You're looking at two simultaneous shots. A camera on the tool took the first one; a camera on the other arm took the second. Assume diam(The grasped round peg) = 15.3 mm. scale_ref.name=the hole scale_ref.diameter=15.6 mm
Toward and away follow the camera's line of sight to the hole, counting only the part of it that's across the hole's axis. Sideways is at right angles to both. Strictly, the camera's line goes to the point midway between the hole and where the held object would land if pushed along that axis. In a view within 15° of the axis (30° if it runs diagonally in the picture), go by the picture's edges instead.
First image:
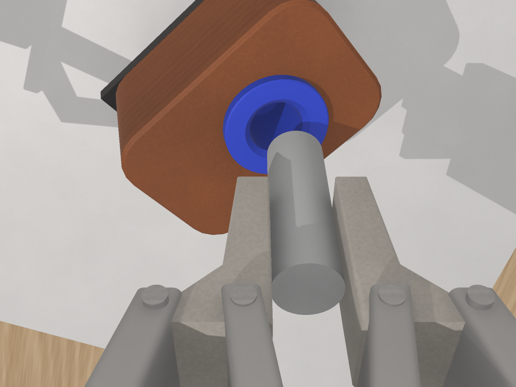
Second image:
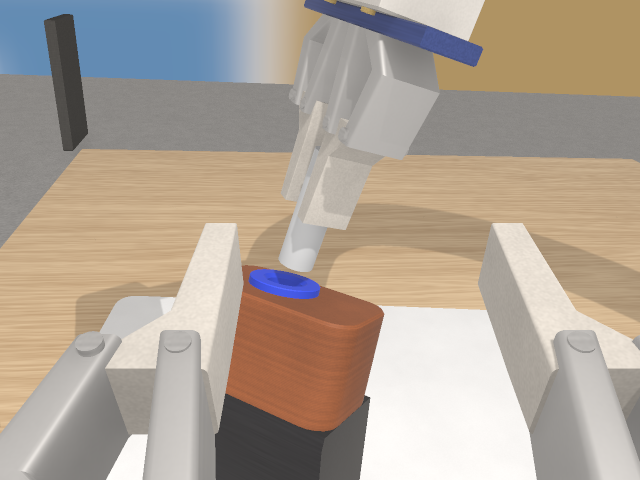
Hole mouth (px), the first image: [278, 130]
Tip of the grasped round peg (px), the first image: [294, 154]
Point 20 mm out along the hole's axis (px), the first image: [299, 169]
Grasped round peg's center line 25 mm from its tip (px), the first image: [300, 212]
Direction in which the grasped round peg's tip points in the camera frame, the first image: [0.00, -0.61, 0.79]
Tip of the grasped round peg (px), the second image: [295, 262]
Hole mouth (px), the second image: [285, 279]
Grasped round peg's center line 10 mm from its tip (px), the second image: [302, 242]
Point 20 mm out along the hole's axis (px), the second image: [295, 233]
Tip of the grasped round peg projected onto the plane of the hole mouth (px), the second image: [292, 278]
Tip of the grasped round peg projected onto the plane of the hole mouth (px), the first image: [287, 141]

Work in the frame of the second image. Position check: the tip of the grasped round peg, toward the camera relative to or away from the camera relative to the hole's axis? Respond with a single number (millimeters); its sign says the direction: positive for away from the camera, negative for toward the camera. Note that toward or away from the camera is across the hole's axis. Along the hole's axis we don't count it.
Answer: 4

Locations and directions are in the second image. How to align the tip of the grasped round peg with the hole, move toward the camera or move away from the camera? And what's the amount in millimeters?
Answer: 4 mm toward

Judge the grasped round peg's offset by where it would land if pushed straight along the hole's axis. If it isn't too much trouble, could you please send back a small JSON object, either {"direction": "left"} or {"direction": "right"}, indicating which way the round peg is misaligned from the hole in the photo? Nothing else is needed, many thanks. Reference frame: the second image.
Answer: {"direction": "right"}

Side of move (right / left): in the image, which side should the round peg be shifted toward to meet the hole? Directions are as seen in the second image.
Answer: Left

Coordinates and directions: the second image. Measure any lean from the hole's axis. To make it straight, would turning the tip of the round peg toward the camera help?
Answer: Yes

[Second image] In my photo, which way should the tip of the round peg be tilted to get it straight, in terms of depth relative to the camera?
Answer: Toward the camera

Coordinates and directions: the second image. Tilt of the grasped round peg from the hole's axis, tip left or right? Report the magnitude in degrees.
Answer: 6.4 degrees left

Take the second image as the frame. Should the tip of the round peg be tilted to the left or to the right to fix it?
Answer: The tip should be tilted to the right.
